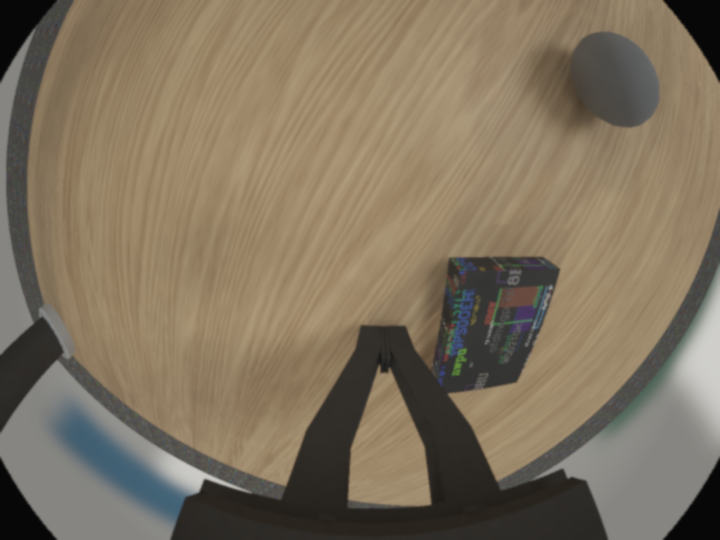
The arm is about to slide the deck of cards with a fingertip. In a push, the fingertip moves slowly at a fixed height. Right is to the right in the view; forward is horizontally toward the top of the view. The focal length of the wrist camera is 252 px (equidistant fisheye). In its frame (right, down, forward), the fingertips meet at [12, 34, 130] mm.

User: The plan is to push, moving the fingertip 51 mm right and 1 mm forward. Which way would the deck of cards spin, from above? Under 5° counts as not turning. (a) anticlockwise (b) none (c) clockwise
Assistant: b

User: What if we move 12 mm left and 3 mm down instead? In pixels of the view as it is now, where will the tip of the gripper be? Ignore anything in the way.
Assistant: [360, 329]

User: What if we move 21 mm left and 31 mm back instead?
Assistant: [344, 371]
